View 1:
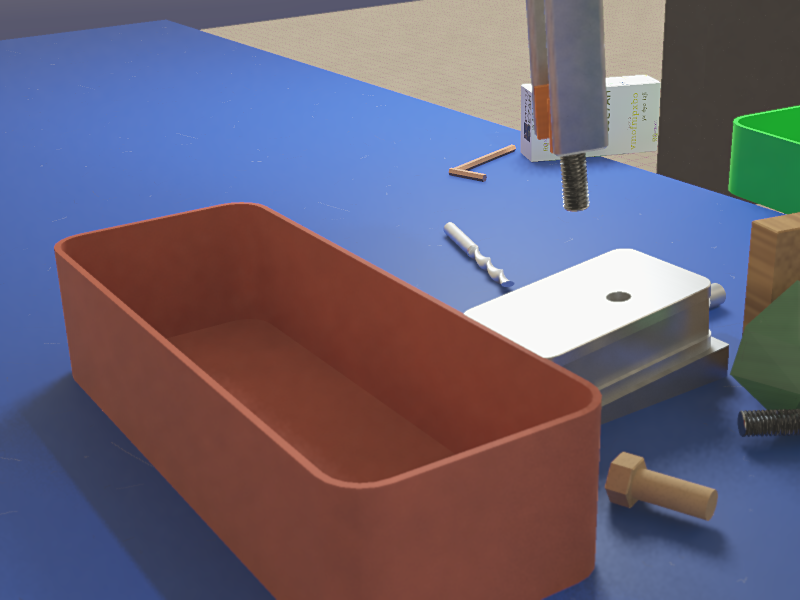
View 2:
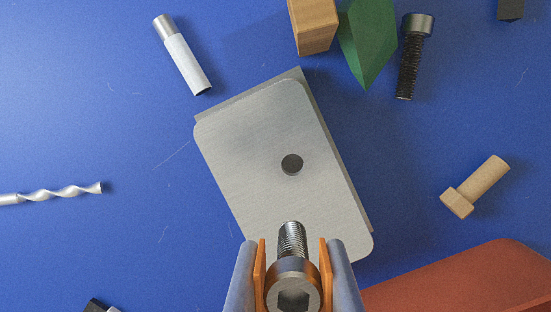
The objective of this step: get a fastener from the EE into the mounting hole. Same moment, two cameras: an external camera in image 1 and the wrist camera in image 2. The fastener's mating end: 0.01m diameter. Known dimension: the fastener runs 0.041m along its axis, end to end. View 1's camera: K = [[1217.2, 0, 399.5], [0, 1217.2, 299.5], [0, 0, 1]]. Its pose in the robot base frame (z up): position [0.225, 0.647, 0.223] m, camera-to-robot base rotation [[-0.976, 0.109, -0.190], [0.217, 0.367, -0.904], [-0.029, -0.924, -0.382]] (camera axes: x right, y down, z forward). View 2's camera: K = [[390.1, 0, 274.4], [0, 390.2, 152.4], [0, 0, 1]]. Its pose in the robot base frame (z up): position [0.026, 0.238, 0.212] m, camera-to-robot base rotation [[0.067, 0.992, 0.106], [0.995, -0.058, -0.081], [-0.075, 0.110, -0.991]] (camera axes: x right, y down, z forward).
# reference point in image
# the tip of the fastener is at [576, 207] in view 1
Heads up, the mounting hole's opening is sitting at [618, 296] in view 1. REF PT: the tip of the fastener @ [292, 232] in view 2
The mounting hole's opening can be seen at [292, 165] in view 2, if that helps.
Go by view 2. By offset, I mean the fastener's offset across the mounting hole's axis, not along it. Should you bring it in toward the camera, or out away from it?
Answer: In toward the camera

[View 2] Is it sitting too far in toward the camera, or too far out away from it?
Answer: Too far out away from it

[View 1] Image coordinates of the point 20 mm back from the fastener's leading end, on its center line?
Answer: [572, 157]

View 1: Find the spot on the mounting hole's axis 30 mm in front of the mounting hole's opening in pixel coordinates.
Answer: [615, 226]

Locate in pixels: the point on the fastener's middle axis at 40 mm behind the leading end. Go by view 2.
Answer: [293, 298]

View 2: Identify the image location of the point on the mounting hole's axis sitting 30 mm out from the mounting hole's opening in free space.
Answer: [293, 183]

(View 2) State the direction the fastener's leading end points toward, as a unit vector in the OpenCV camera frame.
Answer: [0.04, -0.22, 0.98]

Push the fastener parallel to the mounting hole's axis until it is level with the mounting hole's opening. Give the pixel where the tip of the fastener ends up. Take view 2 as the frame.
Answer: [291, 196]

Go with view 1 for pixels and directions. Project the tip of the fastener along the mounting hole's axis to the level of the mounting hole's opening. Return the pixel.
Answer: [581, 302]

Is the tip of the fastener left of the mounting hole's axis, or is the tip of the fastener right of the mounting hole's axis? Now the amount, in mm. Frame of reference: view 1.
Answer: left, 14 mm

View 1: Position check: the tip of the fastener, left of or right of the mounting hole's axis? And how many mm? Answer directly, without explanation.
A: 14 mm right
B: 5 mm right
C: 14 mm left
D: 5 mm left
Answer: C
